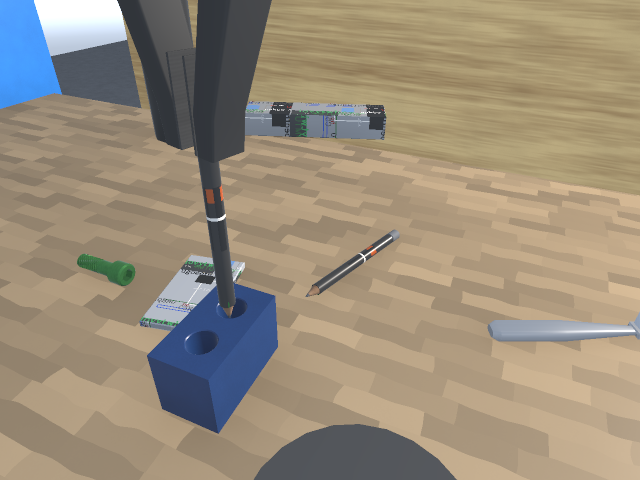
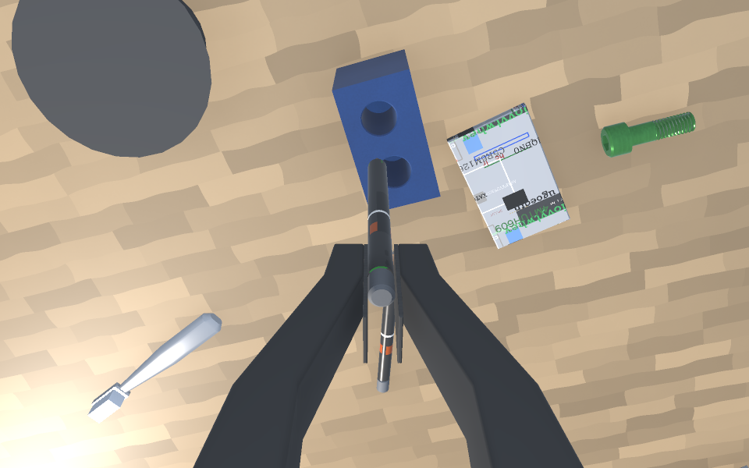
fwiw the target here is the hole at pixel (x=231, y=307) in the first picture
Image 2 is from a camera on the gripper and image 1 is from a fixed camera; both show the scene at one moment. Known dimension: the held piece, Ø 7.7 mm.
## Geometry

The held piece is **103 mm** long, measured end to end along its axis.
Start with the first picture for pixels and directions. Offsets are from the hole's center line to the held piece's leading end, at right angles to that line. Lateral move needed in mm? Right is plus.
2 mm
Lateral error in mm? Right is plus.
-2 mm
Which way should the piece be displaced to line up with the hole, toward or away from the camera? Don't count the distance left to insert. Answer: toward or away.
away
